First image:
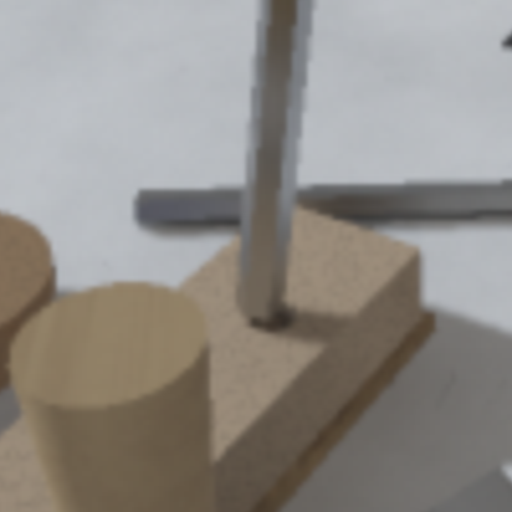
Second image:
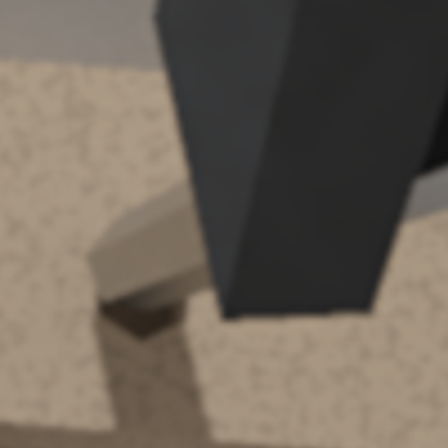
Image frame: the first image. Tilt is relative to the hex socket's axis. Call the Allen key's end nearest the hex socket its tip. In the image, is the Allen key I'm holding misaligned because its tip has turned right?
No
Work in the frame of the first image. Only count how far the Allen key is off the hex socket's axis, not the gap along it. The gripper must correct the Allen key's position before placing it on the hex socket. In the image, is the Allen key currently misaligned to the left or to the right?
To the left
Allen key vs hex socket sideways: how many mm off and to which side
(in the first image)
2 mm, left
